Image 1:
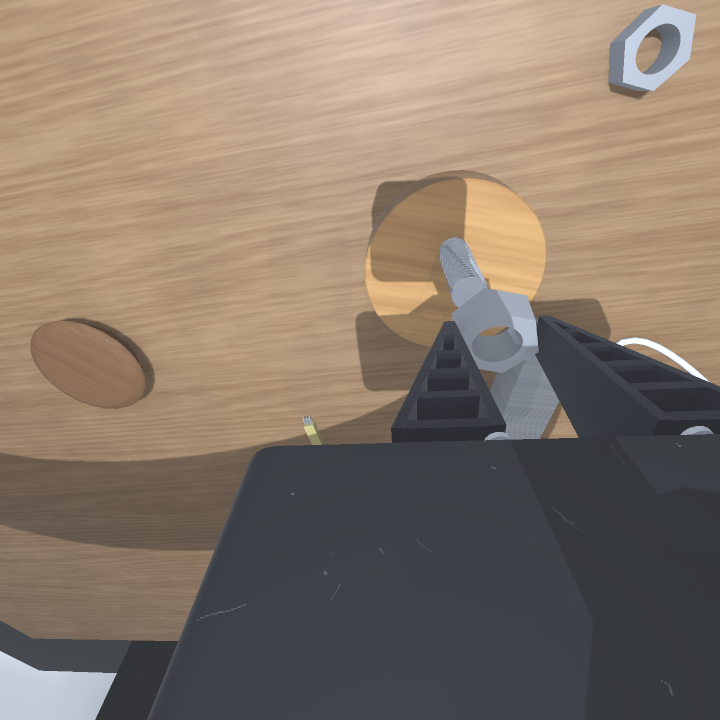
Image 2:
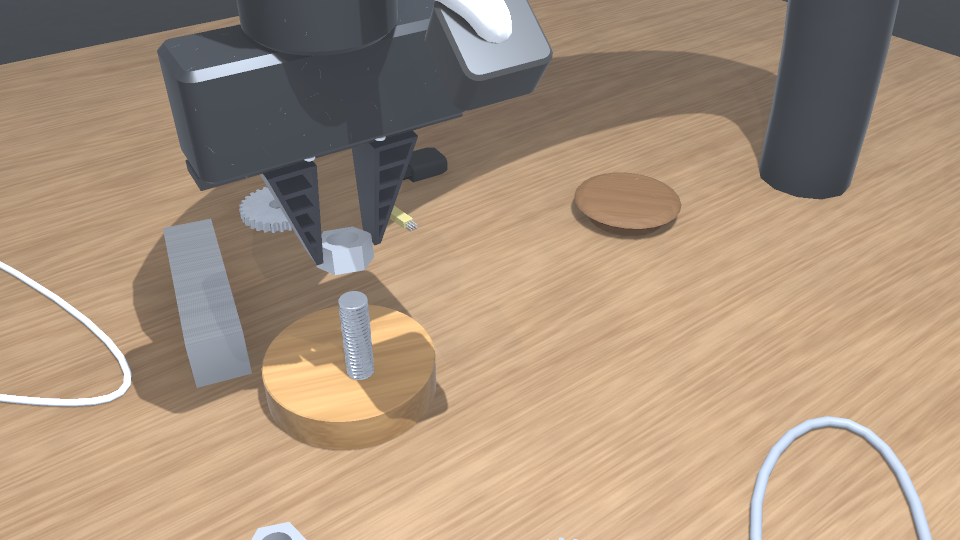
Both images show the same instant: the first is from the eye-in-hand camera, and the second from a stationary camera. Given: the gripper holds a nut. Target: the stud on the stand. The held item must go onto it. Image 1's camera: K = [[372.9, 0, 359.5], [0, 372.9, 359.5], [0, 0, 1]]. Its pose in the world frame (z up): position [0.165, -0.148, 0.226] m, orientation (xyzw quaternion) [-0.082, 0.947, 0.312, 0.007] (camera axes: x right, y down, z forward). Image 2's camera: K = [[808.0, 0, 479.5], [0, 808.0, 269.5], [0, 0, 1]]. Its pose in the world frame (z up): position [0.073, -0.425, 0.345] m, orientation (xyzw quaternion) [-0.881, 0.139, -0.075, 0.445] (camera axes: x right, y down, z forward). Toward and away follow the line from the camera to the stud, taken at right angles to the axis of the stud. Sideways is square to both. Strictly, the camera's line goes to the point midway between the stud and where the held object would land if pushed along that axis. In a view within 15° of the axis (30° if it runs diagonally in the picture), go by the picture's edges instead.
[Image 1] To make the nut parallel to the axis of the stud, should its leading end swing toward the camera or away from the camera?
Away
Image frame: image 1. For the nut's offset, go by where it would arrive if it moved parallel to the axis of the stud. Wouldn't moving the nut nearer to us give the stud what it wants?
No
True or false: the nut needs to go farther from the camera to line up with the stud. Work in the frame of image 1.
True
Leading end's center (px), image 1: x=490, y=319
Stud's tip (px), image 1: x=470, y=294
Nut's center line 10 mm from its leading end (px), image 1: x=495, y=337
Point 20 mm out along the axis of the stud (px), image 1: x=479, y=317
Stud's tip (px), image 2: x=352, y=299
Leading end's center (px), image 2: x=345, y=262
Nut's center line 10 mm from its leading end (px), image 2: x=343, y=244
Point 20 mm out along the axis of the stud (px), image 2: x=349, y=269
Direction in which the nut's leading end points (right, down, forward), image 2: [0.04, 0.89, 0.45]
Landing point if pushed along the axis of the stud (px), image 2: x=350, y=303
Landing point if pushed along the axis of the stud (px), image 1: x=477, y=287
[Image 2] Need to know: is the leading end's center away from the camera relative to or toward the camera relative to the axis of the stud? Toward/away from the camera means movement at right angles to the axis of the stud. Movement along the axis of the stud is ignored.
Toward
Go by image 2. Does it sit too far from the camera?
No.
